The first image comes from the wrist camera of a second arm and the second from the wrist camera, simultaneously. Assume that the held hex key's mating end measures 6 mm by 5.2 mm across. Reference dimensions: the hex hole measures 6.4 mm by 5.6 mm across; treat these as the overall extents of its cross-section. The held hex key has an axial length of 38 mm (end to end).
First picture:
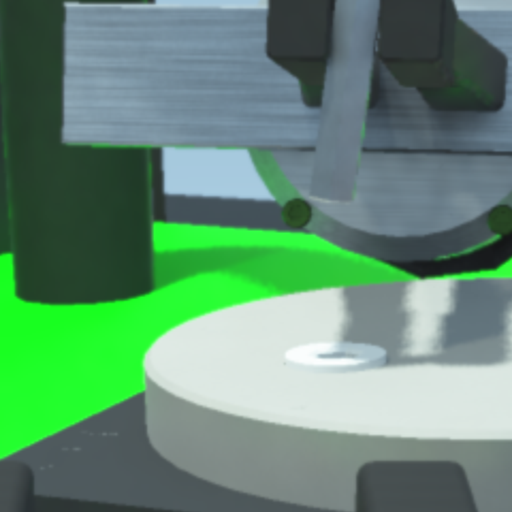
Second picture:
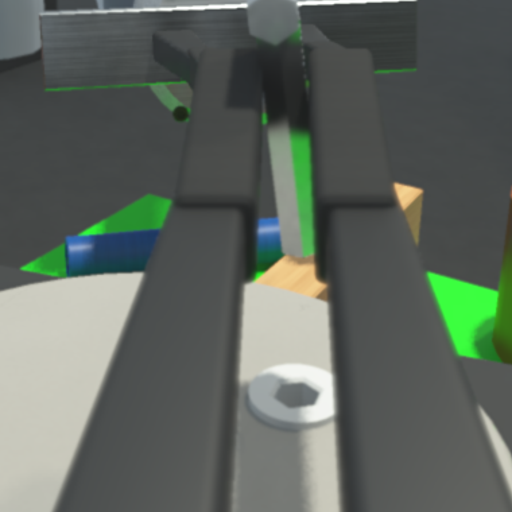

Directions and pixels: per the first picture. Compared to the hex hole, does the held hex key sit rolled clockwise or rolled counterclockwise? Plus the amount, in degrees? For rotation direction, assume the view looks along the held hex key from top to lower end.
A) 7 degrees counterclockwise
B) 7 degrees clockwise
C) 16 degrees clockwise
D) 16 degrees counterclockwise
D
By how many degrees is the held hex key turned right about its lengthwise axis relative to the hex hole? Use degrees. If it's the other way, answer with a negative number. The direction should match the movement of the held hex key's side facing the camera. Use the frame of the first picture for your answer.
+16
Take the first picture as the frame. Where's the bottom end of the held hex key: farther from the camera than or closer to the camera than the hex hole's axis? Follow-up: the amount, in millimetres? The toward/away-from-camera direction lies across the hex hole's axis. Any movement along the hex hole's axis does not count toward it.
3.1 mm closer
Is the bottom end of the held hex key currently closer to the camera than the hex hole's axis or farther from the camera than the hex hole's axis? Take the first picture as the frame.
Closer
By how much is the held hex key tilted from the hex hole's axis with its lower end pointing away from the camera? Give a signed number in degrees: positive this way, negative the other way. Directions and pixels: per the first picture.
-2
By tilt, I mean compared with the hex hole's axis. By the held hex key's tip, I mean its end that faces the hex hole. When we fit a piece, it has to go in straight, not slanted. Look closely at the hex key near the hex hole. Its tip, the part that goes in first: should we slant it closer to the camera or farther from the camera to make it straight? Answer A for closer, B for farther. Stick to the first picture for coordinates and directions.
B
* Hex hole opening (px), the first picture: (335, 353)
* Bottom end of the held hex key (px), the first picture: (331, 201)
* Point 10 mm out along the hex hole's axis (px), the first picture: (334, 274)
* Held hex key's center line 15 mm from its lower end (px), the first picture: (349, 74)
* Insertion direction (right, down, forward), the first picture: [0.04, 0.95, 0.32]
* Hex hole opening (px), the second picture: (297, 392)
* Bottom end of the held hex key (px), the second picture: (303, 247)
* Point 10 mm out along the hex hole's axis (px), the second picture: (301, 325)
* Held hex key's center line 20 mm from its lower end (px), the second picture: (286, 104)
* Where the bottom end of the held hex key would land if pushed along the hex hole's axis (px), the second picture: (295, 378)
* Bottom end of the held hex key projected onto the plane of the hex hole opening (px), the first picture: (334, 358)
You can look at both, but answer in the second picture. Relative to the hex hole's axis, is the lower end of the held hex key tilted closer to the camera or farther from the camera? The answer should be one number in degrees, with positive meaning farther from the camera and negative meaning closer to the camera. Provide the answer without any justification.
+3
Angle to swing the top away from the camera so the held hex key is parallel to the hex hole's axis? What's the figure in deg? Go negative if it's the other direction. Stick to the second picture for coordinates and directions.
+3
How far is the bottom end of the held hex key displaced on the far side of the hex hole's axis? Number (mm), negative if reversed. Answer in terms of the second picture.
+3.1
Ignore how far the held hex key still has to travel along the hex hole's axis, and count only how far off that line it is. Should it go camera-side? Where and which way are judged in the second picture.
Yes.
